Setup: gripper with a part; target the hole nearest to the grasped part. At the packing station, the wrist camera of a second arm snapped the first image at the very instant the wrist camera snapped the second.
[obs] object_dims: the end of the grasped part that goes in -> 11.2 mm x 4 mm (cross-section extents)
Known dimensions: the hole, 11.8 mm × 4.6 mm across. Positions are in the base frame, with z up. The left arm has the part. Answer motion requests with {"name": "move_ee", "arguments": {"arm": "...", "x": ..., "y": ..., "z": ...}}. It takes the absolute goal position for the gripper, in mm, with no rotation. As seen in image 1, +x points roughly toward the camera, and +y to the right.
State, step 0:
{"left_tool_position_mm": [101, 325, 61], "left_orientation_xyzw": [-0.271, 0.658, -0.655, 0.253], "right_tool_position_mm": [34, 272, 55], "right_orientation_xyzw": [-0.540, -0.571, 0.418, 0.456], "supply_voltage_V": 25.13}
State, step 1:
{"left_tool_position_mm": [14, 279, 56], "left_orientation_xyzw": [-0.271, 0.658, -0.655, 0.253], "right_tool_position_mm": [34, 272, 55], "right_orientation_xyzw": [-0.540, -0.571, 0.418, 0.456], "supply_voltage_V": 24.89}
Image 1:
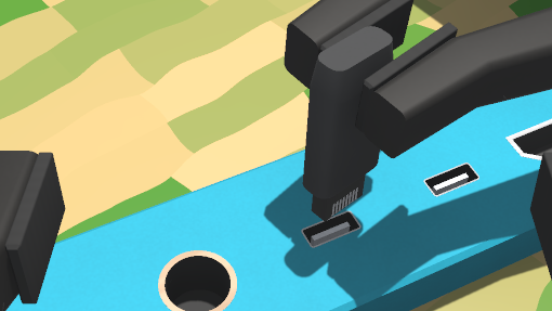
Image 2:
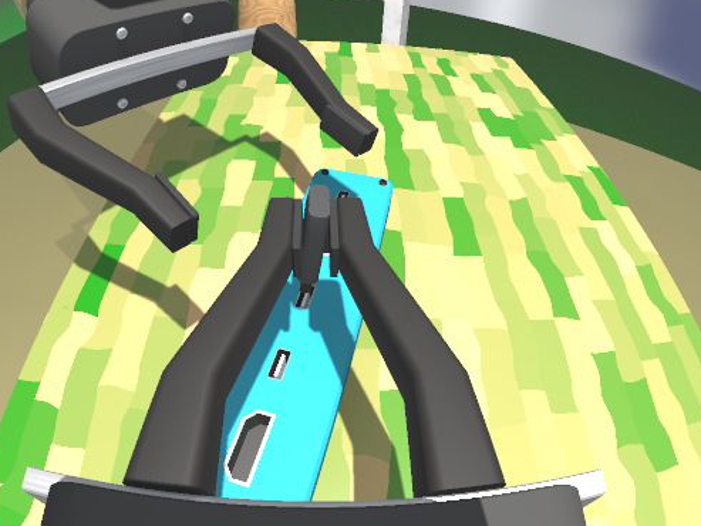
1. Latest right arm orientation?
[-0.540, -0.571, 0.418, 0.456]
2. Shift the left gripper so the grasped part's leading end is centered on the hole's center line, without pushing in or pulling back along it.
{"name": "move_ee", "arguments": {"arm": "left", "x": 14, "y": 279, "z": 56}}
